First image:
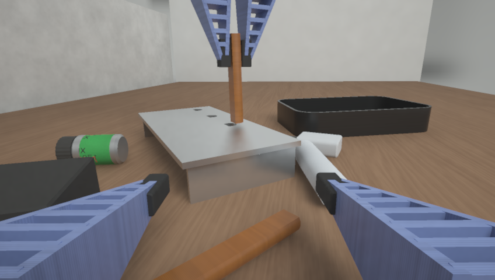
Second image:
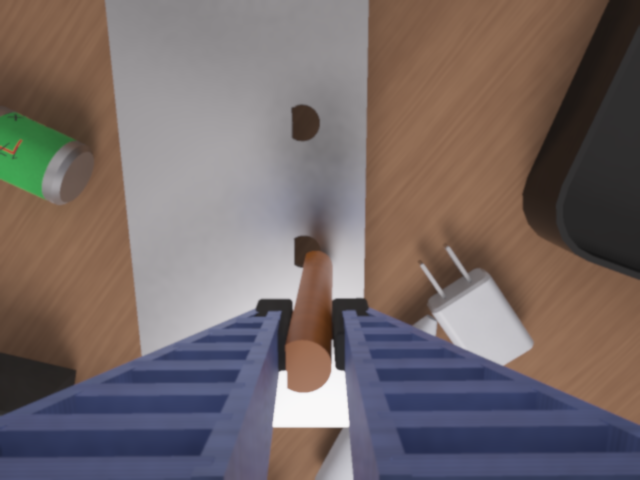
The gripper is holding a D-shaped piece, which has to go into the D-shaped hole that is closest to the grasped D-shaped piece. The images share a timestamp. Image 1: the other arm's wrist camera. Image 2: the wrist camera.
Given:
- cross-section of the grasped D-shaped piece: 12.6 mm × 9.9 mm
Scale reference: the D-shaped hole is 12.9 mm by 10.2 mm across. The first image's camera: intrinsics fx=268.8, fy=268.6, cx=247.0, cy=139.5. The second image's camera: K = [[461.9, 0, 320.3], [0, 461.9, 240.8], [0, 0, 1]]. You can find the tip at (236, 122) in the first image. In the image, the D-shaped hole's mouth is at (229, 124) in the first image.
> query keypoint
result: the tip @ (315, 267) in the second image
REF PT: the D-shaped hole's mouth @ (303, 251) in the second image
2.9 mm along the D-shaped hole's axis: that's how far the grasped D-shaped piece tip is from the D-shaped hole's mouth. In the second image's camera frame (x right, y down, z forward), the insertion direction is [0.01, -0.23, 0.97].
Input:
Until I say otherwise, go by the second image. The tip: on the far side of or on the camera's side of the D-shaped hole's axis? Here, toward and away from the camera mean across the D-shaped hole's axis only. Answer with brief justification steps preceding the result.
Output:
The second image: tip at (315, 267), D-shaped hole at (303, 251)
The first image: tip at (236, 122), D-shaped hole at (229, 124)
Let g be the gap along the axis, d the offset away from the second image's camera, and s the offset to the right in the second image
s ≈ 5.2 mm
In the second image it looks 4.8 mm out along the axis: 0.26 g + 0.96 d - 0.06 s = 4.8
In the first image it looks 2.2 mm out along the axis: 0.97 g - 0.21 d + 0.07 s = 2.2
Solving: g = 2.9 mm, d = 4.5 mm
Answer: far side
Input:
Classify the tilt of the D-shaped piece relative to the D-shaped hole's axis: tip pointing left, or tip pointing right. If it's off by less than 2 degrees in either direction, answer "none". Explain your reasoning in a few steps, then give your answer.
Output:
Tip at (315, 267)
50 mm back along its center line: (309, 320)
If it were straight, that would be at (312, 320)
The difference has a component of 3.1 px left
At about 3.73 px/mm, that's 3.1 / 3.73 = 0.8 mm
Its back end leans asin(0.8 / 50) = 1° that way, so its tip points right
Answer: none
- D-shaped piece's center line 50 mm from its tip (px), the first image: (234, 65)
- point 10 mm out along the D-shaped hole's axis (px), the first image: (229, 113)
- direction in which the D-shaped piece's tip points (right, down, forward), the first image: [0.03, 0.96, 0.29]
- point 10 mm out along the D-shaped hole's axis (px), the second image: (302, 259)
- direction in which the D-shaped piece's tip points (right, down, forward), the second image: [0.03, -0.23, 0.97]
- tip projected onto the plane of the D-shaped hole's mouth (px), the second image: (316, 264)
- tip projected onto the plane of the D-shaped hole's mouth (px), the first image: (236, 125)
